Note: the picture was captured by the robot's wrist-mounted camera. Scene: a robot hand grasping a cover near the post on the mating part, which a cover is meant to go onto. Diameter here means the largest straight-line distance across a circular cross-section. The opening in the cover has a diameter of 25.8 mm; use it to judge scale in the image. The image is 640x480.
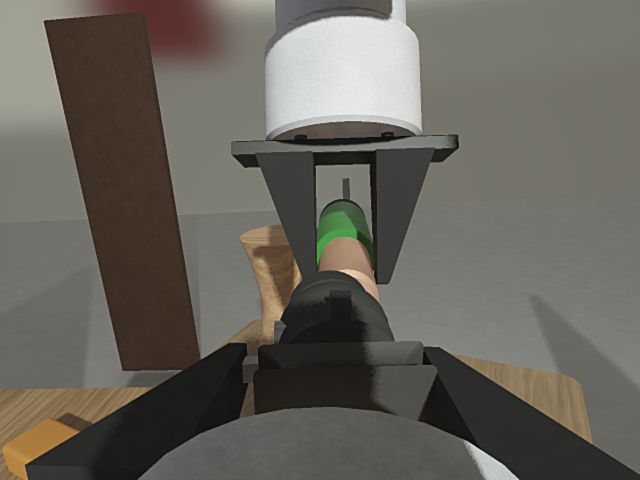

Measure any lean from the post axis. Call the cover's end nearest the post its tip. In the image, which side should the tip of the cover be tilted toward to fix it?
Right
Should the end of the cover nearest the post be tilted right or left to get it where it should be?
right
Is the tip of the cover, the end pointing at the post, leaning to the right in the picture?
No
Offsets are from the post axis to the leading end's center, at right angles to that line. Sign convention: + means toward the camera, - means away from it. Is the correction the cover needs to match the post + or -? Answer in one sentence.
The correction is -.
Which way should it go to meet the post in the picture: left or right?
Right
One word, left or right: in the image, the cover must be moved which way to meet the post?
right
